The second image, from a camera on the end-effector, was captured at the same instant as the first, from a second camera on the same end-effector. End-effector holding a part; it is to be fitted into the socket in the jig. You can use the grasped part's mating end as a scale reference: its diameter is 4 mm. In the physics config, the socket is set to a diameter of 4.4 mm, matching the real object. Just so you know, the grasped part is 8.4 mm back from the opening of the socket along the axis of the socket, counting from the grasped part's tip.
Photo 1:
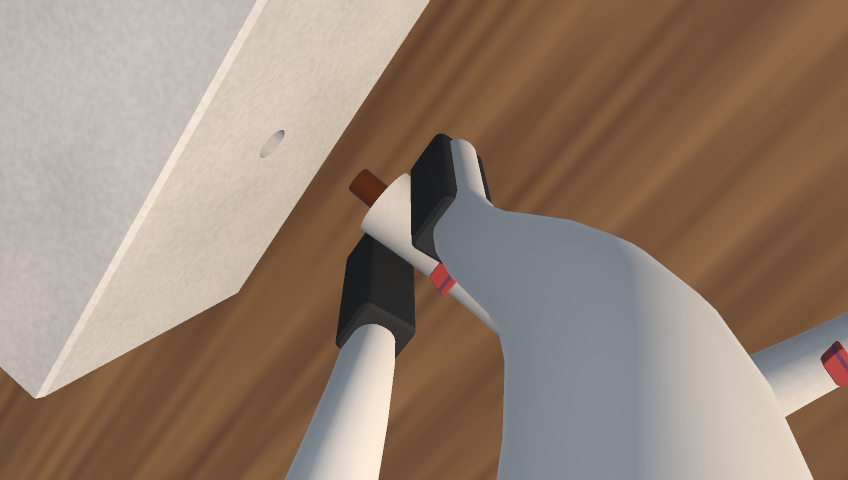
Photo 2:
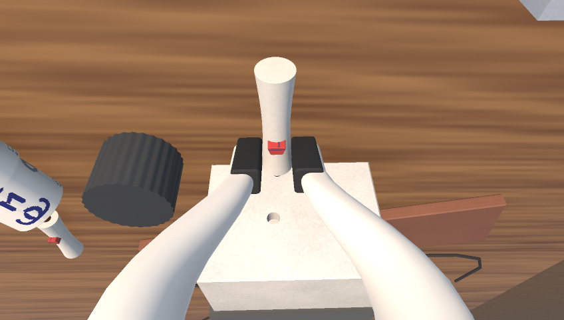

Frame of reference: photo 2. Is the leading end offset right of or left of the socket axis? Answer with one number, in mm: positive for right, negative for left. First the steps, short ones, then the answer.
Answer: Leading end at [277, 171], socket at [273, 218]
Gap along the axis ≈ 8.4 mm
Pushed straight in, it lands at [277, 185]
Its miss has a component of 4.8 px right
Scale that way ≈ 2.91 px/mm
Offset = 4.8 / 2.91 = 1.6 mm
Final answer: 1.6
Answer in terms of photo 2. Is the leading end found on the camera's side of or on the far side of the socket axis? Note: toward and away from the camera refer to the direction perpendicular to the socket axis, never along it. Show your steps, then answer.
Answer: Photo 2: leading end at [277, 171], socket at [273, 218]
Photo 1: leading end at [357, 179], socket at [272, 143]
Let g be the gap along the axis, d the offset away from photo 2's camera, and s the offset to the right in photo 2
s ≈ 1.7 mm
In photo 2 it looks 15.2 mm out along the axis: 0.47 g + 0.88 d - 0.01 s = 15.2
In photo 1 it looks 12.0 mm out along the axis: 0.94 g + 0.3 d + 0.14 s = 12.0
Solving: g = 8.4 mm, d = 12.8 mm
Final answer: Far side
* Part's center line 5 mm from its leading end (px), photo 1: [384, 201]
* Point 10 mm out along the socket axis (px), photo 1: [332, 194]
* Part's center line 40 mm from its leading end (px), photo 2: [275, 75]
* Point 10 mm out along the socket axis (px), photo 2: [272, 202]
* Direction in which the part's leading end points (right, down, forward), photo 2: [0.00, 0.61, 0.79]
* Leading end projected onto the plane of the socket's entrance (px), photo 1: [312, 142]
